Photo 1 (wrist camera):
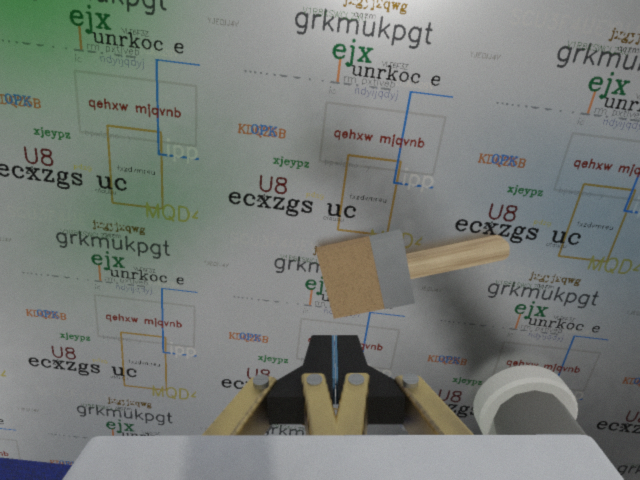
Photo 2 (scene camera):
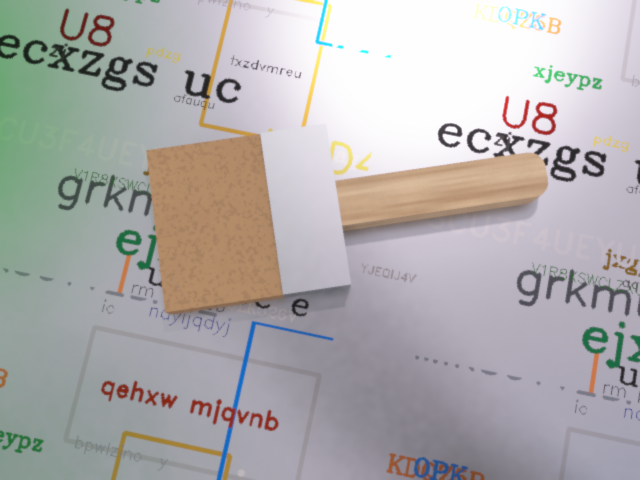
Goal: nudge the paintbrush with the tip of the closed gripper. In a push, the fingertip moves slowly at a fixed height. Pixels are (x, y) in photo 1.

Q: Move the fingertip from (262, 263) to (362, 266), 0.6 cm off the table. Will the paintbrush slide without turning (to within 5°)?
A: Yes
